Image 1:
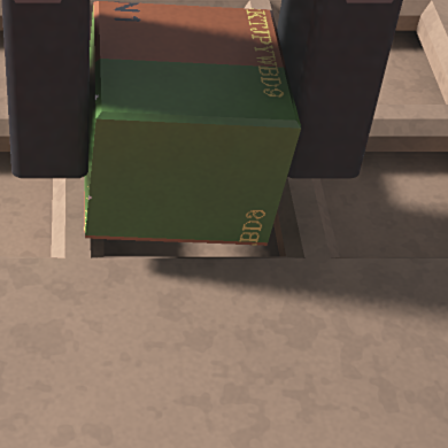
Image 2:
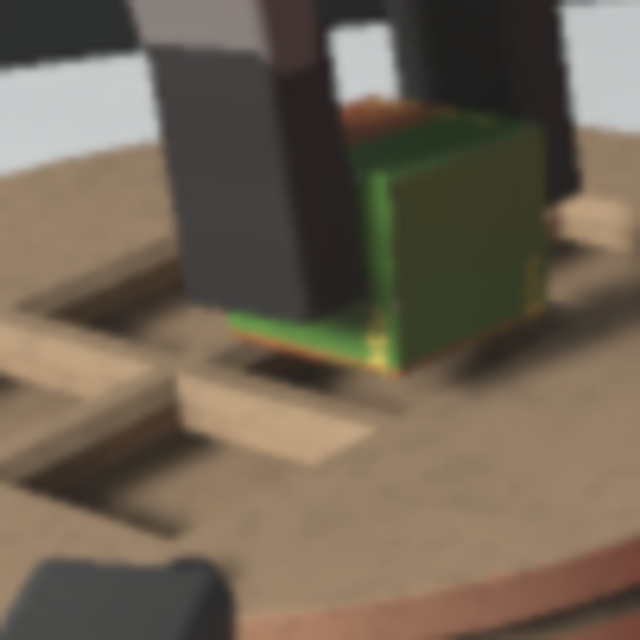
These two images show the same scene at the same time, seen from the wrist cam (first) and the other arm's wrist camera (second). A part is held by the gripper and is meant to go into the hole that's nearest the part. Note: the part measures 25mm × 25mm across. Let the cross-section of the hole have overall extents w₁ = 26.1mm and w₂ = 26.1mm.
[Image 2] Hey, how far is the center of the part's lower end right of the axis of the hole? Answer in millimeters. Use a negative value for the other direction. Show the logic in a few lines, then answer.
Bottom at (389, 326), hole at (389, 341)
Gap along the axis ≈ 3.8 mm
Pushed straight in, it lands at (392, 358)
Its miss has a component of 2.0 px right
Scale that way ≈ 8.98 px/mm
Offset = 2.0 / 8.98 = 0.2 mm
Answer: 0.2
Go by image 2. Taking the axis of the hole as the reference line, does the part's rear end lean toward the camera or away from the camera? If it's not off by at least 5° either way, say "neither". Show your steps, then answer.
If it were straight, the part would be seen about 68° from end-on
It's seen about 71° from end-on
Its rear end leans 71 - 68 = 3° away from the camera, so its bottom points toward the camera
Answer: neither
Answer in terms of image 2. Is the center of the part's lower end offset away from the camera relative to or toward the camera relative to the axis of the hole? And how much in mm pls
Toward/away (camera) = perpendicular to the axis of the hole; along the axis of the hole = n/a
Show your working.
Image 2: bottom at (389, 326), hole at (389, 341)
Image 1: bottom at (169, 182), hole at (189, 183)
Let g be the gap along the axis, d the offset away from image 2's camera, and s the offset to the right in image 2
s ≈ 0.2 mm
In image 2 it looks 1.6 mm out along the axis: 0.93 g + 0.38 d = 1.6
In image 1 it looks -2.9 mm across the axis (right is positive): 0.6 d + 0.8 s = -2.9
Solving: g = 3.8 mm, d = -5.1 mm
Answer: Toward, 5.1 mm
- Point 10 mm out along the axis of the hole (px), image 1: (195, 133)
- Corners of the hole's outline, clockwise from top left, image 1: (101, 126), (264, 126), (288, 247), (104, 247)
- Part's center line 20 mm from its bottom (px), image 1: (188, 71)
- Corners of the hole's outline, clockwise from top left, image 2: (225, 359), (380, 283), (552, 324), (398, 406)
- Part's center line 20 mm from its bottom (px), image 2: (380, 153)
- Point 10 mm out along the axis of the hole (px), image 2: (381, 259)
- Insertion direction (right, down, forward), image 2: [0.04, 0.89, 0.45]
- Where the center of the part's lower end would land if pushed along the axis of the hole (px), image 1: (167, 200)
